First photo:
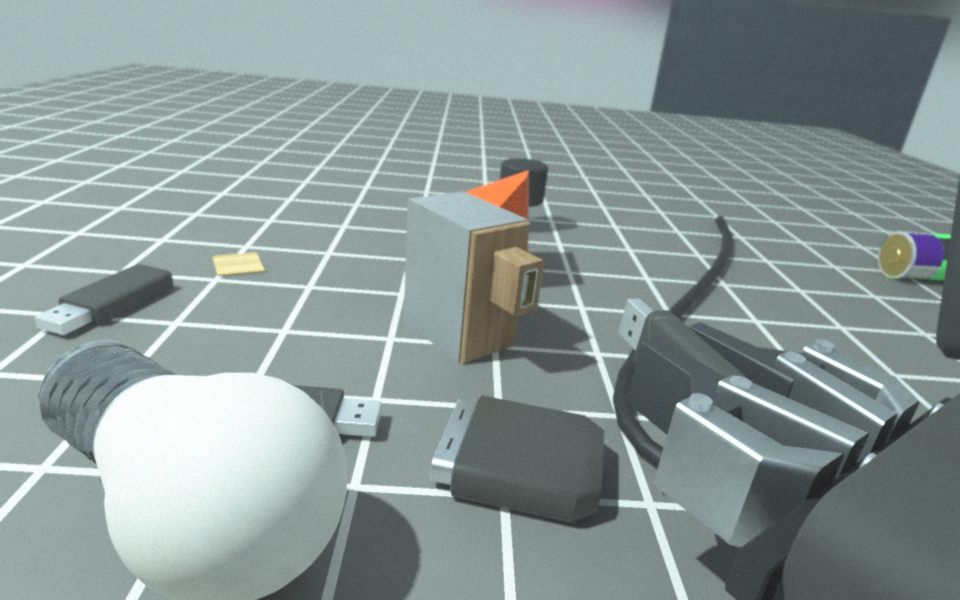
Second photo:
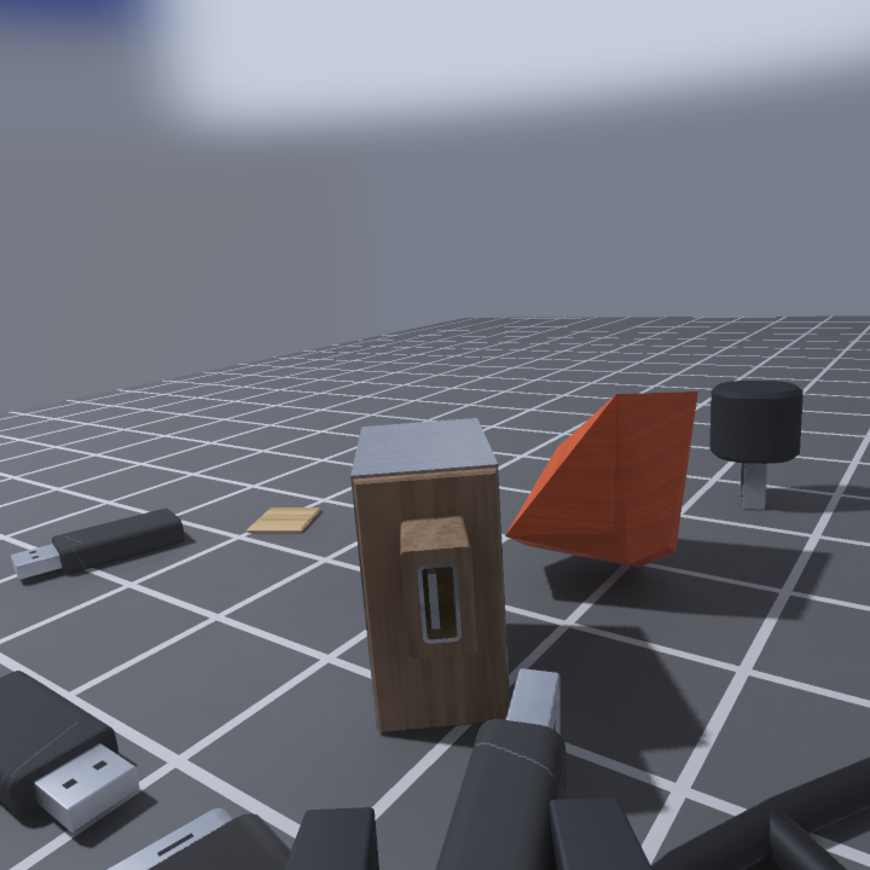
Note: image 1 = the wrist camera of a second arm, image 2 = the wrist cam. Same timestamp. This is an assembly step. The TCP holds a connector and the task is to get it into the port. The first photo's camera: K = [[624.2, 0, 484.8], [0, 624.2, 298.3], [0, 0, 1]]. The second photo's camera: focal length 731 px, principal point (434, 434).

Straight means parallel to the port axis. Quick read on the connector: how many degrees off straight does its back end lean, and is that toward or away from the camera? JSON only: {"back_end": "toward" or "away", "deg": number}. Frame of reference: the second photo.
{"back_end": "away", "deg": 2}
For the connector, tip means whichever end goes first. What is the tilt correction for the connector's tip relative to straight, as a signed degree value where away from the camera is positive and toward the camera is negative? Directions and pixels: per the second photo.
+2°
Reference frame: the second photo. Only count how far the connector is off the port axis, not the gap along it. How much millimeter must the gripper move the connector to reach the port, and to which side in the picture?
10 mm to the left
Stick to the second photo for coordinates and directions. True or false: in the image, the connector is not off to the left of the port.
True
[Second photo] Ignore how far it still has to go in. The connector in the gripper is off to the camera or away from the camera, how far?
To the camera, 1 mm.
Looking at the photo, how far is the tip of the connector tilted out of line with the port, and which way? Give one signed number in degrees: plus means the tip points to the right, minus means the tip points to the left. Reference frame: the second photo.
19°
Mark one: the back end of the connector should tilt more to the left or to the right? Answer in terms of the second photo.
right
